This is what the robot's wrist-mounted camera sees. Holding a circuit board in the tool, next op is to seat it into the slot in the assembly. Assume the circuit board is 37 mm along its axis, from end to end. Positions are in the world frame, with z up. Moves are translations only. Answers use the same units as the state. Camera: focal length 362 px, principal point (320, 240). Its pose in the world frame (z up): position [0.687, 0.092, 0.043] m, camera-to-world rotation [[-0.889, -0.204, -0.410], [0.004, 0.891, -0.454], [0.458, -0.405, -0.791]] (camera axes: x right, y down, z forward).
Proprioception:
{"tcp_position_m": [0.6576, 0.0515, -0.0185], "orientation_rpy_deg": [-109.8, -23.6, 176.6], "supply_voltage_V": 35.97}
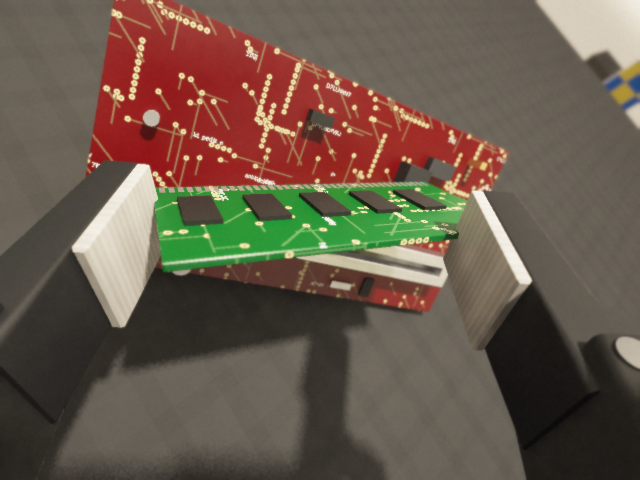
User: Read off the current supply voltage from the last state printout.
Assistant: 35.97 V

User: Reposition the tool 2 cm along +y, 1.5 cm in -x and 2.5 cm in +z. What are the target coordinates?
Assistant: [0.6426, 0.0715, 0.0065]

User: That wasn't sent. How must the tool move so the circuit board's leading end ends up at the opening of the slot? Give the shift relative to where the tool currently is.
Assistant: [-0.0246, 0.0067, -0.0200]
